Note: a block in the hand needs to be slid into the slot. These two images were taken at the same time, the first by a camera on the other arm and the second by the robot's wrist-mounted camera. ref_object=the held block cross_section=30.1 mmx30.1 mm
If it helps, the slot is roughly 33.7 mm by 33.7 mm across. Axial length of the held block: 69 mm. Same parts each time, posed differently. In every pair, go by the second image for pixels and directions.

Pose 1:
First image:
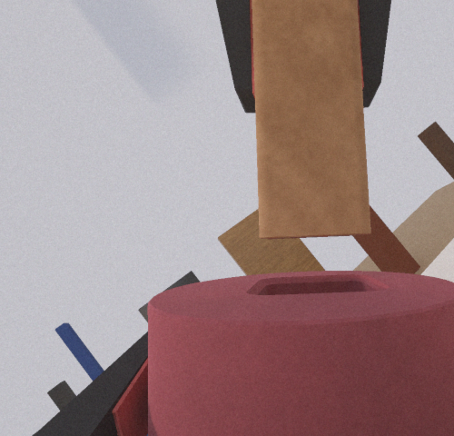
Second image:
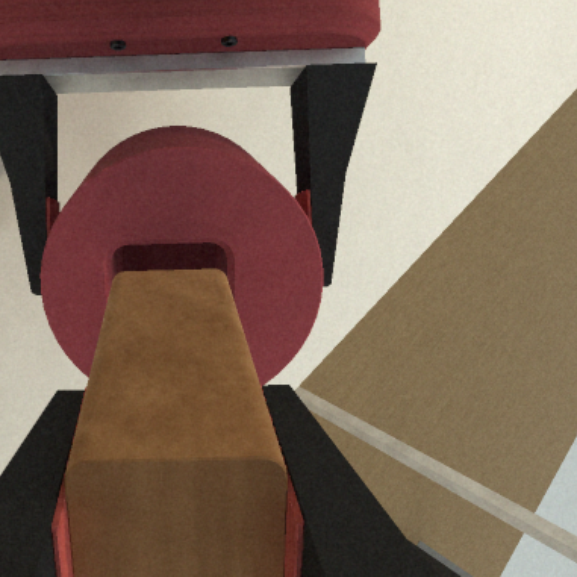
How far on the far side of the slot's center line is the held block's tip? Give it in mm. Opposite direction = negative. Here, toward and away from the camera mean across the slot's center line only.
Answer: 0
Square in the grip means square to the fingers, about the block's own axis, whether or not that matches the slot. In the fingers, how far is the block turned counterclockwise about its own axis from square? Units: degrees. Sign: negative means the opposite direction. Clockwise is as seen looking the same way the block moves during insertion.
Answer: 0.0

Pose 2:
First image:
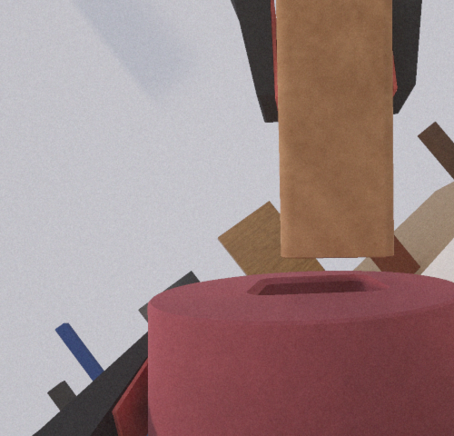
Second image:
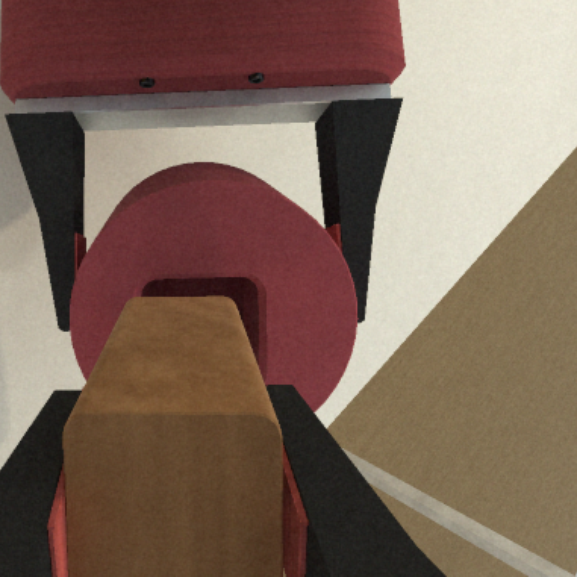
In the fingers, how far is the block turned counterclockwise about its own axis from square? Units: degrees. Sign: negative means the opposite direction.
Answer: -0.7

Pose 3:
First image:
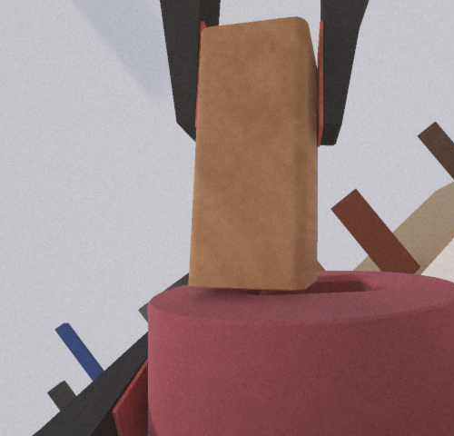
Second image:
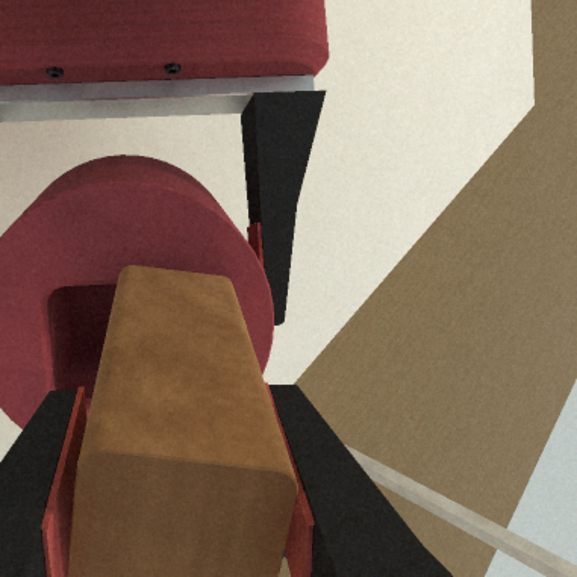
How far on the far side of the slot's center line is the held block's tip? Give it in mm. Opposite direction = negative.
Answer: -7
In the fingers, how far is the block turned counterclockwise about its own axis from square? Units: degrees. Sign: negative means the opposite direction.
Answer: -9.1

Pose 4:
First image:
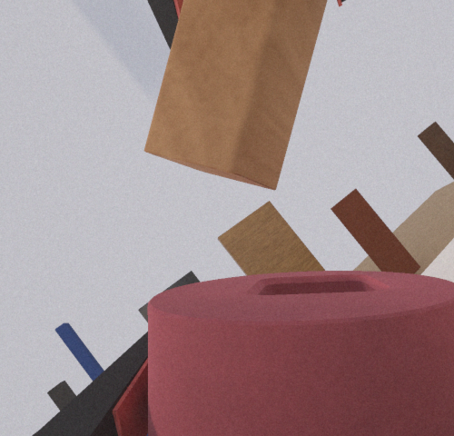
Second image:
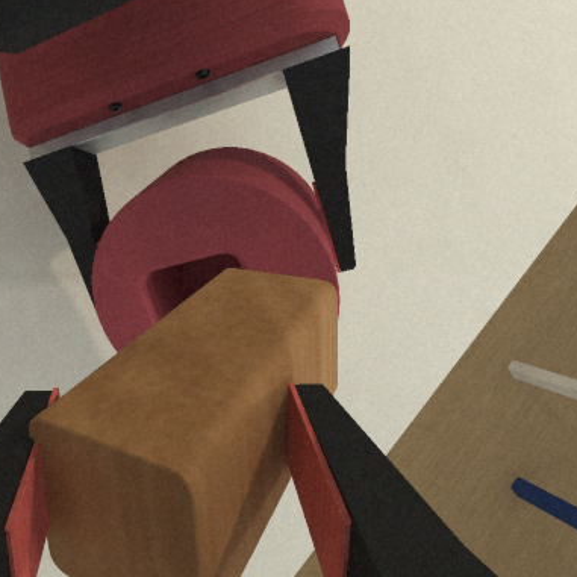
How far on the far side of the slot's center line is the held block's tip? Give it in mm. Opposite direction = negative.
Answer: -19
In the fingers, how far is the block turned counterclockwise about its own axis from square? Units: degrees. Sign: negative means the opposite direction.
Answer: 3.5
